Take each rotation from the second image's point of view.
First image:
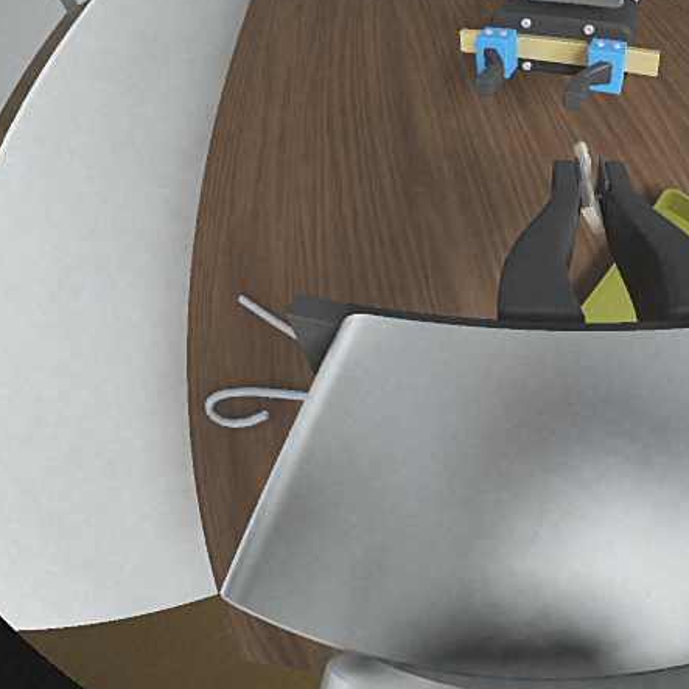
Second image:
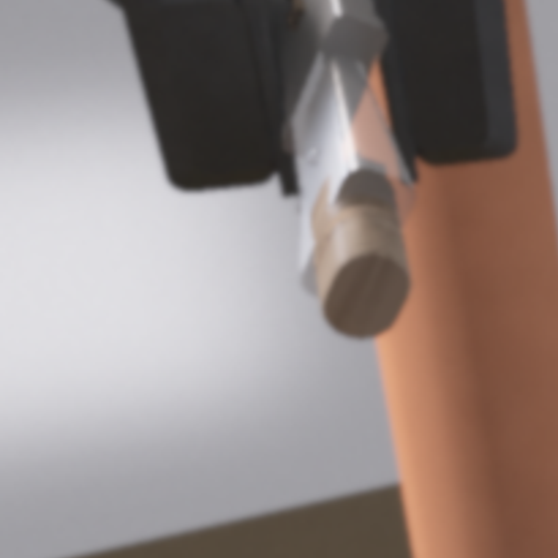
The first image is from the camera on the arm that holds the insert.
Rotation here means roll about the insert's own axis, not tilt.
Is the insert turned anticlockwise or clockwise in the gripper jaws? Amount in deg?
Clockwise, 29.1°

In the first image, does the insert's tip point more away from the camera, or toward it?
Away
